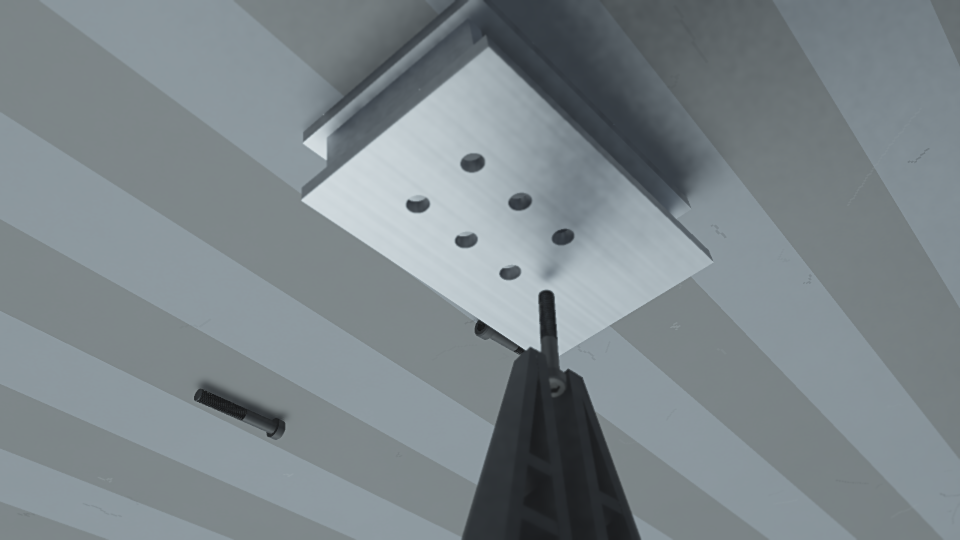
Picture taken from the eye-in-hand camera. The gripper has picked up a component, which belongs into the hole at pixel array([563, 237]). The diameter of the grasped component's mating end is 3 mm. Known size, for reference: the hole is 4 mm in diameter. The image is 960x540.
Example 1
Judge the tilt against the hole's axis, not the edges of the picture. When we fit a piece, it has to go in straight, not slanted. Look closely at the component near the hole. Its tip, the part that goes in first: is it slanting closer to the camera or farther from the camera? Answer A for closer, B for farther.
B

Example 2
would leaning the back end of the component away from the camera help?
yes

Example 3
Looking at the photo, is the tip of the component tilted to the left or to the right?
To the right.

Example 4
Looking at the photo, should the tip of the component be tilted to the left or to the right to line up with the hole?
To the left.

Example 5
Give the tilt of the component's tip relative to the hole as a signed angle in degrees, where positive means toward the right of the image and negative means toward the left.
+6°

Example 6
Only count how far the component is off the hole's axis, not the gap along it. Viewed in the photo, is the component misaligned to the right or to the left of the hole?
Left

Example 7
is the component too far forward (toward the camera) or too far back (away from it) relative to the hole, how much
too far back, 9.6 mm
